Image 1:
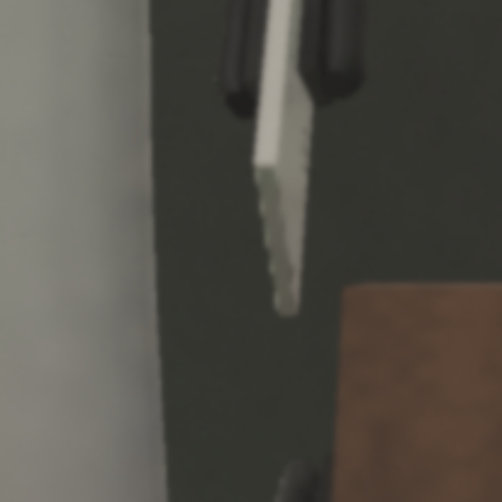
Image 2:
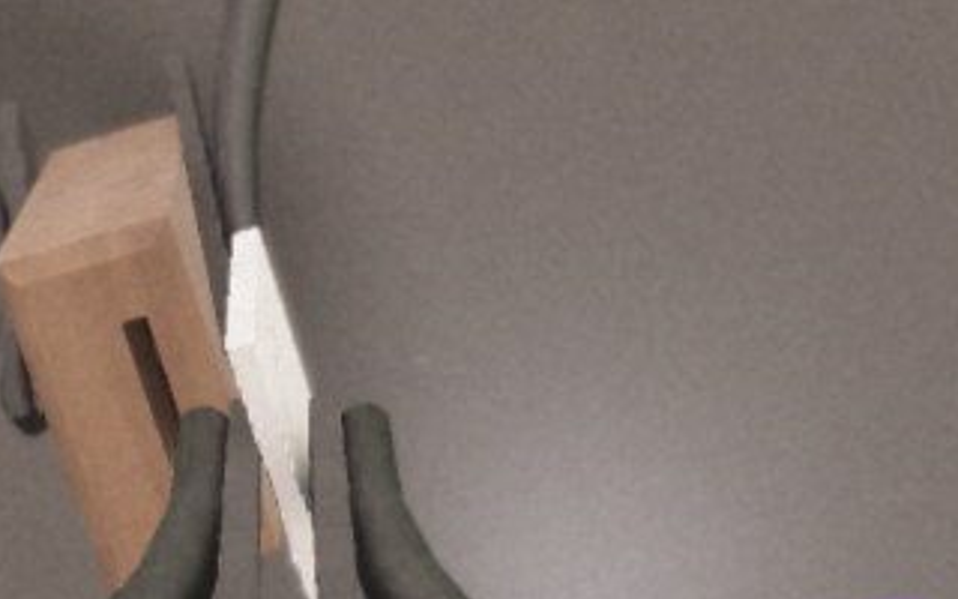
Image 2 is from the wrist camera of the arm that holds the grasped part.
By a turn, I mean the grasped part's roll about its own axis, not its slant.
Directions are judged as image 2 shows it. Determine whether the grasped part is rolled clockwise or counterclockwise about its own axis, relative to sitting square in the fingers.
counterclockwise
